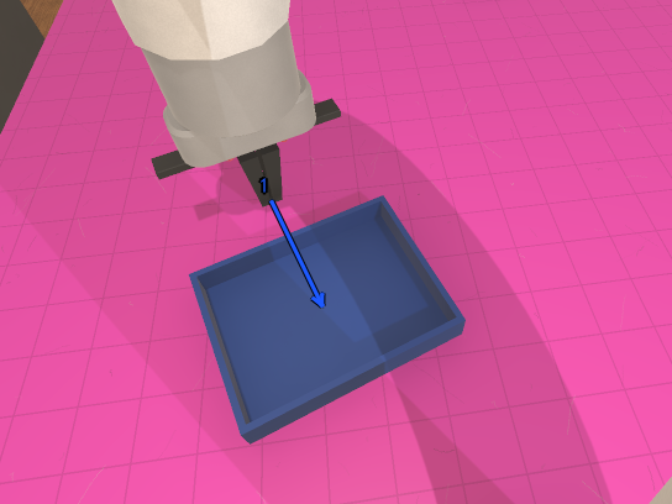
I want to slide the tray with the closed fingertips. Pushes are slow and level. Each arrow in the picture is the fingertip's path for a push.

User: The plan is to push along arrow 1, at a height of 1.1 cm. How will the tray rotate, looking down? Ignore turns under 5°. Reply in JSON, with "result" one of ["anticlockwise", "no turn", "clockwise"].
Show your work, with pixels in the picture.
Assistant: The push goes from (271, 201) to (321, 305).
In the picture, it goes mostly down.
The center of mass is at (325, 307). Projected to the push's height, it's at (324, 303).
The push's line passes through the center of mass.
Pushing down, through the center of mass, slides it with almost no turn.
Answer: {"result": "no turn"}
